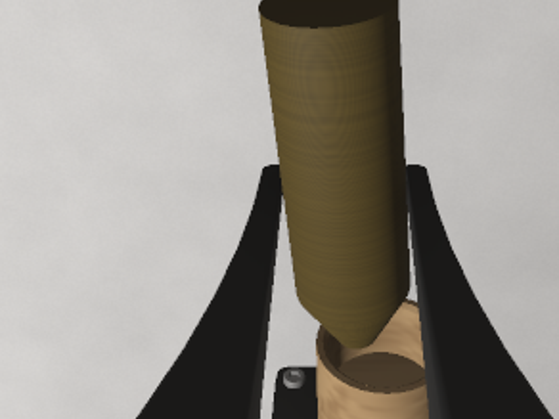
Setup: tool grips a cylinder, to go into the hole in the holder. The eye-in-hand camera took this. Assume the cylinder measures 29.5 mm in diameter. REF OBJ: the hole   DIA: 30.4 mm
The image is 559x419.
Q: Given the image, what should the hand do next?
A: Tilt the cylinder's tail end 4° to the right, pivoting on its tip. Shift the cylinder 7.1 mm to the right and 0.9 mm away from the viewer. Then guide it straight in.

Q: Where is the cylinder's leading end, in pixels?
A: (357, 334)

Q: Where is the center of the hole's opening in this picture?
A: (384, 340)

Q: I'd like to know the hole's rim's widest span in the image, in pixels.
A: 113 px

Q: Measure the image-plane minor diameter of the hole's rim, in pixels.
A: 81 px

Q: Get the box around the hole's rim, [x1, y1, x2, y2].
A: [328, 302, 440, 383]

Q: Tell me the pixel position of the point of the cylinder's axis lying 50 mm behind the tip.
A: (343, 178)

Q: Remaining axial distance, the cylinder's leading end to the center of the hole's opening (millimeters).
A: 2.7 mm

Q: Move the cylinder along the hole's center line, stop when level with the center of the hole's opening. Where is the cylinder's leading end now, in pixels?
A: (357, 342)

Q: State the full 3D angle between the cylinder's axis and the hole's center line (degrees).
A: 4°
